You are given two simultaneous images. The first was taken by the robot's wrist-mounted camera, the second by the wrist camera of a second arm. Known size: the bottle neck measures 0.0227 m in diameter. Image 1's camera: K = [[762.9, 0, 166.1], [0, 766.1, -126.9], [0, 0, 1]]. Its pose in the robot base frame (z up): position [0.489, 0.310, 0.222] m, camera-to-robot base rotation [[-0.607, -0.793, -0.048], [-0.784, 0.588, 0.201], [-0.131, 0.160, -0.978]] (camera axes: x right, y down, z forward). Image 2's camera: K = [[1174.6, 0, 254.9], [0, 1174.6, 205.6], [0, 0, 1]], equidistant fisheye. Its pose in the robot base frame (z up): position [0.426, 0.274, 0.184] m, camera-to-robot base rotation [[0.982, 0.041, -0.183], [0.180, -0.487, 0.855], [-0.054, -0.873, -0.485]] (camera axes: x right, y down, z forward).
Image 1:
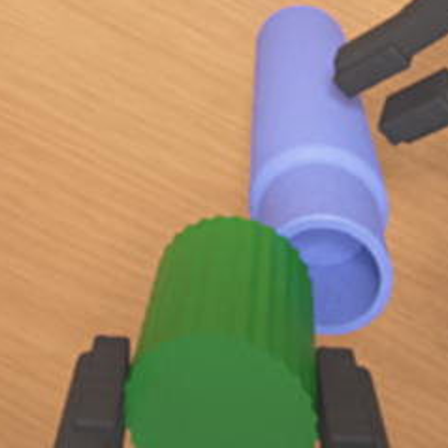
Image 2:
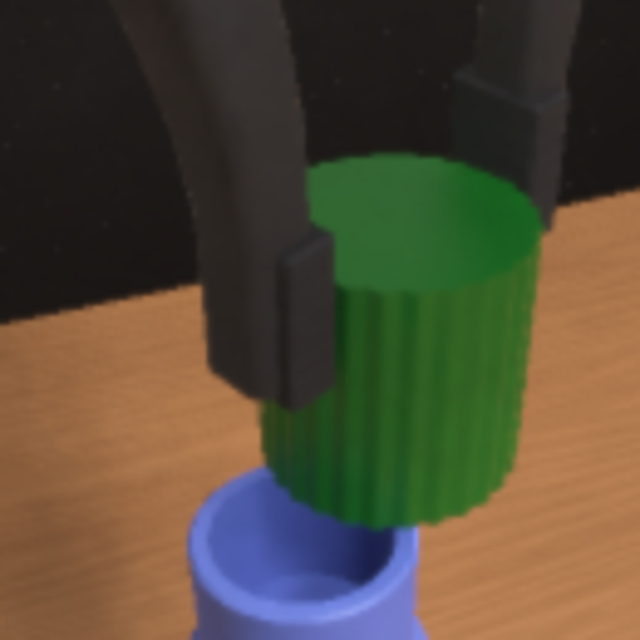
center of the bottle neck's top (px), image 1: (325, 277)
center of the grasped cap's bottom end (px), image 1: (233, 286)
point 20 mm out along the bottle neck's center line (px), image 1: (335, 370)
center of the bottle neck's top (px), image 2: (302, 533)
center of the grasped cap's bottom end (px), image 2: (389, 441)
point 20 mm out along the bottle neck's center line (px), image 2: (295, 372)
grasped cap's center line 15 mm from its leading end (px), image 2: (394, 324)
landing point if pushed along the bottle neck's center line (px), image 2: (388, 446)
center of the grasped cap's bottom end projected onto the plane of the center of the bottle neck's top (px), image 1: (234, 284)
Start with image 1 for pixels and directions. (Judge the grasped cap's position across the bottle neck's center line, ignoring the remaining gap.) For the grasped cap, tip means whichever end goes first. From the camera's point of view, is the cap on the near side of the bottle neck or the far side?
The far side.
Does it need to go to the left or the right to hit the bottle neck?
right
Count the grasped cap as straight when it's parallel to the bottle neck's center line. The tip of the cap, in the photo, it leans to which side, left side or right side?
right
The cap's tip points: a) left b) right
b
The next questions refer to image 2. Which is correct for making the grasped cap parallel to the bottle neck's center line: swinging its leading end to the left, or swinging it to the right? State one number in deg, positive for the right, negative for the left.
+1
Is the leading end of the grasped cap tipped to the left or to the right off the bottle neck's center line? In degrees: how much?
1° left
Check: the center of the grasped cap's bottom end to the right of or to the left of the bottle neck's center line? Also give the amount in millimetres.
8.9 mm right
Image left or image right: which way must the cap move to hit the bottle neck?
Image left
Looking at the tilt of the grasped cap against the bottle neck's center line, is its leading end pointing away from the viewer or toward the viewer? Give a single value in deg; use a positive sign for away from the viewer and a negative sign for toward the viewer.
-1
